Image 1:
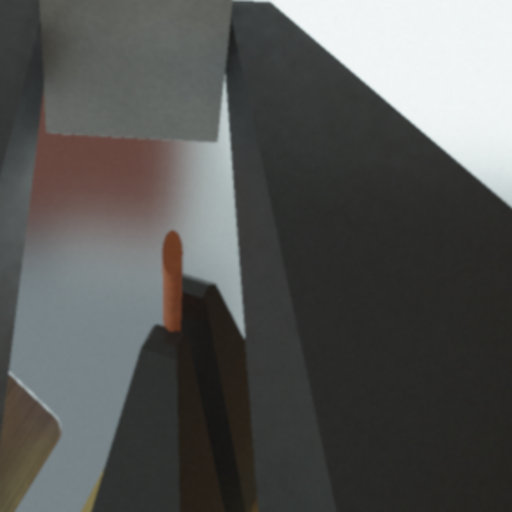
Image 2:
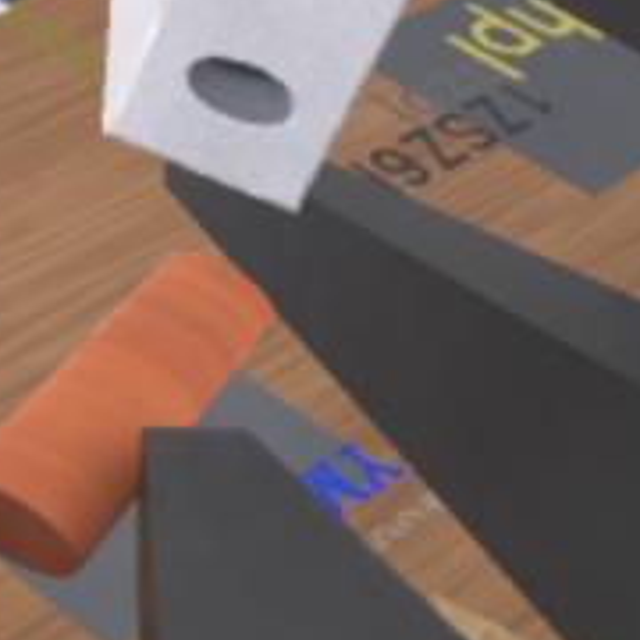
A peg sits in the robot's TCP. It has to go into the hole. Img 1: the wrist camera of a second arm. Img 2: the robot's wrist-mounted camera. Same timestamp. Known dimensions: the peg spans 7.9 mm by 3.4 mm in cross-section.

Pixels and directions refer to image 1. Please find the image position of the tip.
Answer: (172, 252)
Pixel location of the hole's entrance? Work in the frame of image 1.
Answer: (162, 103)
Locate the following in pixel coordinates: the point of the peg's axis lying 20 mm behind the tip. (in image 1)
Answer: (172, 298)
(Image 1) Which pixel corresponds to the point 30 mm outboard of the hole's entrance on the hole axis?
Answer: (154, 252)
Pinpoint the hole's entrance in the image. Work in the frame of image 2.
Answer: (240, 93)
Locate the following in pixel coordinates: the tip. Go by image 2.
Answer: (220, 289)
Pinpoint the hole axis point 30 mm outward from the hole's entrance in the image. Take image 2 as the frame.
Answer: (257, 252)
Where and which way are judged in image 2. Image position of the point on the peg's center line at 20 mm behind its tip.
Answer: (121, 401)
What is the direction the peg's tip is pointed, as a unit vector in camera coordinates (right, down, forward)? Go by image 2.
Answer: [0.37, -0.43, 0.82]
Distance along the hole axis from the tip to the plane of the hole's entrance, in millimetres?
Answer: 31.2 mm
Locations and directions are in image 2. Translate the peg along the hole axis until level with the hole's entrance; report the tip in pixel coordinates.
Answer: (209, 118)
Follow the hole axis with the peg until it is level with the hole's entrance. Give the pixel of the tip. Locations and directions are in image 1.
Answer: (183, 98)
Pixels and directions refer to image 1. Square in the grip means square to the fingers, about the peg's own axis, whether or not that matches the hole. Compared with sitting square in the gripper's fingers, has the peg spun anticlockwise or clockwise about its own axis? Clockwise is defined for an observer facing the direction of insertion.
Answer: clockwise
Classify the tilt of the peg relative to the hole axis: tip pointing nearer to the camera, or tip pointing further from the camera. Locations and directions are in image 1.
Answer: nearer
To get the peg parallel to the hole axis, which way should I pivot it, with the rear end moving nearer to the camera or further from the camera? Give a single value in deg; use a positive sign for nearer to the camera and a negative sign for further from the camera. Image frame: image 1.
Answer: 19
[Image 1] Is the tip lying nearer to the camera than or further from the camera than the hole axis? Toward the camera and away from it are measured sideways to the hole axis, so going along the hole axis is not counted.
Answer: further
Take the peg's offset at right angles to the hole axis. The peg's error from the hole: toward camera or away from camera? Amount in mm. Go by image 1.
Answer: Away from camera, 1.4 mm.
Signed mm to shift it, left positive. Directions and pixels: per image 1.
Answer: 2.8 mm
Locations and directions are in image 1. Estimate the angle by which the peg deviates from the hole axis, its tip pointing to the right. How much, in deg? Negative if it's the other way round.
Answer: -2
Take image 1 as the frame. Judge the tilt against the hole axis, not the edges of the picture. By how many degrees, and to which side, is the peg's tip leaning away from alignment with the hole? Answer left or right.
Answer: 2 degrees, left
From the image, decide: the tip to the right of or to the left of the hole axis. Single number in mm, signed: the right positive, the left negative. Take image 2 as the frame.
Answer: -2.6
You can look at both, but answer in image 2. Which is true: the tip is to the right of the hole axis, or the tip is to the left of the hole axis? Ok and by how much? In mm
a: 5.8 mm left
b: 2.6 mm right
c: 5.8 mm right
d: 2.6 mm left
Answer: d
